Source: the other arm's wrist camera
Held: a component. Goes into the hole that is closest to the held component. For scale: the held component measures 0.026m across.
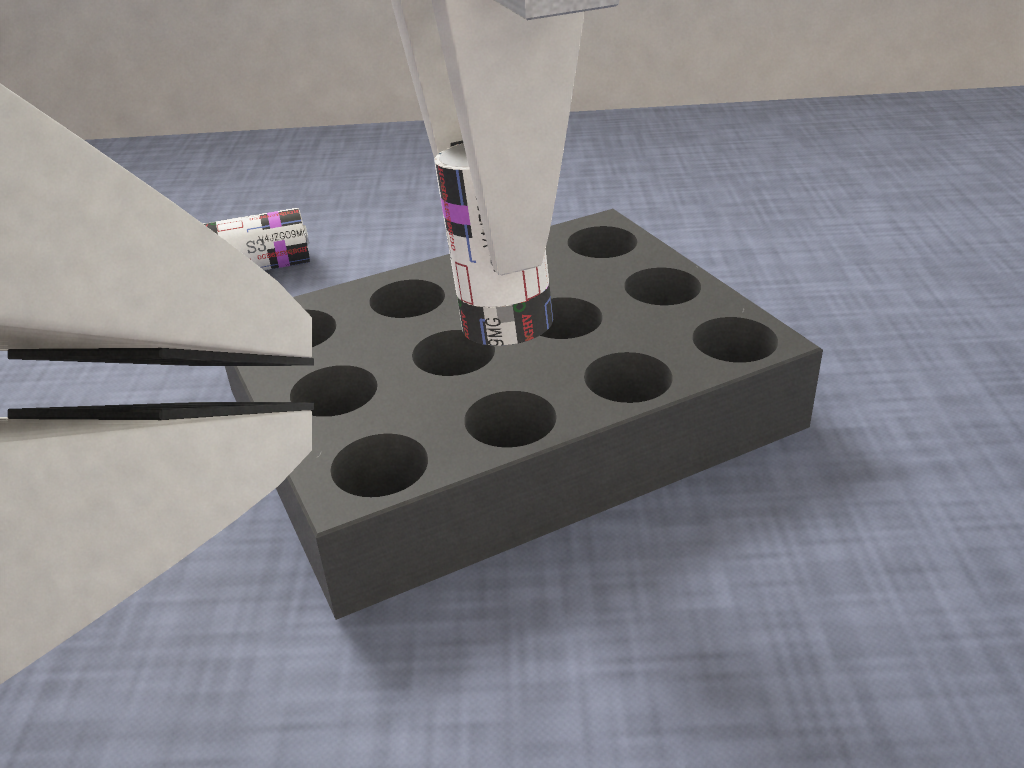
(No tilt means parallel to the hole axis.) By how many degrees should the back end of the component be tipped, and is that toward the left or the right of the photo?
4°, toward the right.
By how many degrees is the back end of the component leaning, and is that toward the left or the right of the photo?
4°, toward the left.
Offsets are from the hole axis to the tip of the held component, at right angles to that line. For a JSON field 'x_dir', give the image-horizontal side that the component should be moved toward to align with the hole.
left
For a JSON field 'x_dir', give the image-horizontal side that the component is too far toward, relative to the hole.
right
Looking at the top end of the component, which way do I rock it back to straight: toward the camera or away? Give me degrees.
Toward the camera, 5°
